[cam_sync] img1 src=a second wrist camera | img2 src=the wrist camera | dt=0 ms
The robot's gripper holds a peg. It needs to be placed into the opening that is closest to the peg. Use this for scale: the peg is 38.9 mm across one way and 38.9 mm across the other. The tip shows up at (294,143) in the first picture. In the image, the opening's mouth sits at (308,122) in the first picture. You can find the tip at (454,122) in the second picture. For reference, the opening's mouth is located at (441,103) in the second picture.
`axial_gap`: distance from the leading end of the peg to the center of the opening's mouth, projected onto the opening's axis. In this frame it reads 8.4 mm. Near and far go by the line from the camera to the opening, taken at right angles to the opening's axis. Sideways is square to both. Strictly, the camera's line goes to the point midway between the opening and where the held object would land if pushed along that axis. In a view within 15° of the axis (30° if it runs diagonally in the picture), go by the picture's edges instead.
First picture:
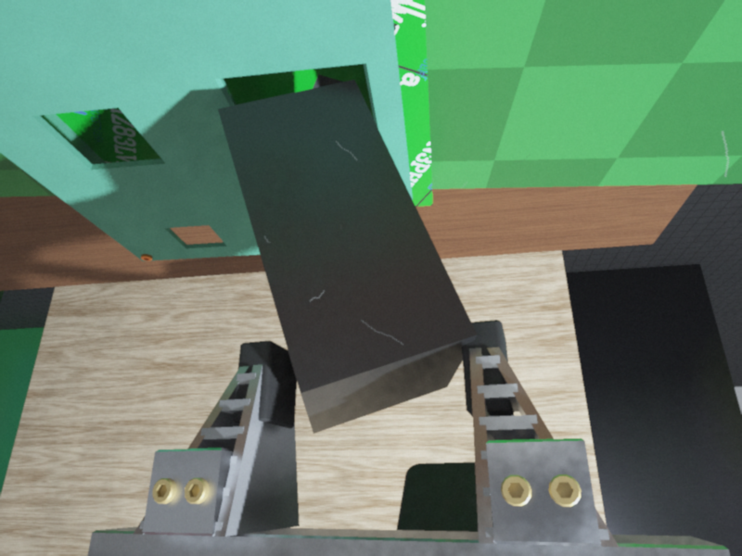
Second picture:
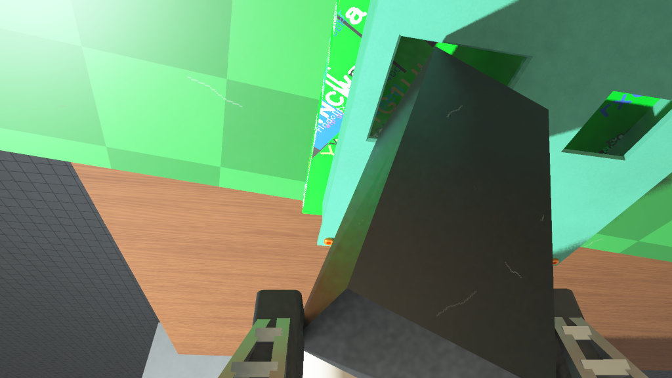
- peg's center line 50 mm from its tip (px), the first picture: (344,277)
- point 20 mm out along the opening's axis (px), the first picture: (305,175)
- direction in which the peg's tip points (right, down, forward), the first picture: [-0.33, -0.83, 0.44]
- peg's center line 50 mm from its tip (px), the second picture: (427,238)
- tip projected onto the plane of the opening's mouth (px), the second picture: (449,106)
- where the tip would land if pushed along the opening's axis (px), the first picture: (296,121)

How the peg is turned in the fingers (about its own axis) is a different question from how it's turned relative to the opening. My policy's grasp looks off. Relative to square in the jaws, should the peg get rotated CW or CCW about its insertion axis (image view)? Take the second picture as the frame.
CCW

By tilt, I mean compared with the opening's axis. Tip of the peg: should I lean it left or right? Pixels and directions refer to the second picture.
Left.

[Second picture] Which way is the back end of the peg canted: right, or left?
It's canted left.

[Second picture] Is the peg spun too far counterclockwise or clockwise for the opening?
Clockwise

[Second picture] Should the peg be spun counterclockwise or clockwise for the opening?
Counterclockwise

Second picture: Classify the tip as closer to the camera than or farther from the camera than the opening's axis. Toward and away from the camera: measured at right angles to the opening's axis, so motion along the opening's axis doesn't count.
farther

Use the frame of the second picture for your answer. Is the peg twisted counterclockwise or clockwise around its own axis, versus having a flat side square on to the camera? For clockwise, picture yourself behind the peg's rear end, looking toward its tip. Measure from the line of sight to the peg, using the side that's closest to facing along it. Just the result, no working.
clockwise

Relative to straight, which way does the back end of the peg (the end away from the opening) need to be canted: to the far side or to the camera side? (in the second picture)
Far side

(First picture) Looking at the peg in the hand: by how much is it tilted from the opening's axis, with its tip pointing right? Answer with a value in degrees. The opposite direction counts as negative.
-18

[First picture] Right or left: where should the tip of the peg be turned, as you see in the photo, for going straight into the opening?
right
